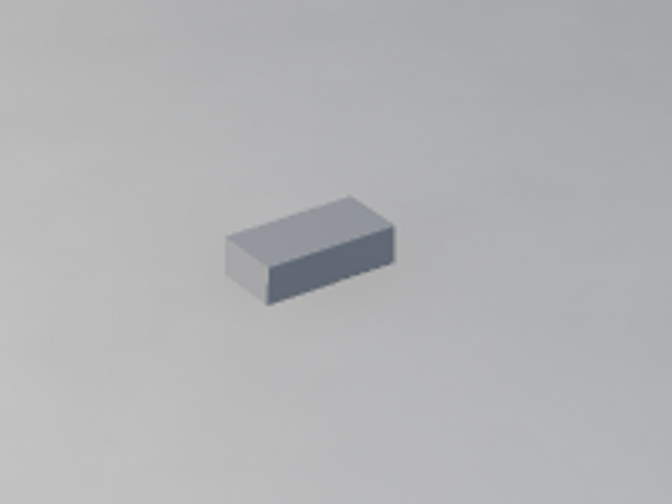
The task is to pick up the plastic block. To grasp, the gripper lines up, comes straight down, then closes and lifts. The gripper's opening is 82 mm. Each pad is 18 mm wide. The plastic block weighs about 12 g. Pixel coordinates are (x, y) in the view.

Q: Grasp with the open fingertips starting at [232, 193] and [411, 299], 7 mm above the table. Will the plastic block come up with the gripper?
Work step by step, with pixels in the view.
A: Way in: clear.
The fingers overlap it by 6 mm from their tips.
Width at the pads: 23 mm
Once gripped, the pads press on it head-on.
Weight: about 12 g
Center of mass: [310, 249], 3 mm horizontally from the middle of where it's gripped
The pads can hold that.
Answer: Yes.
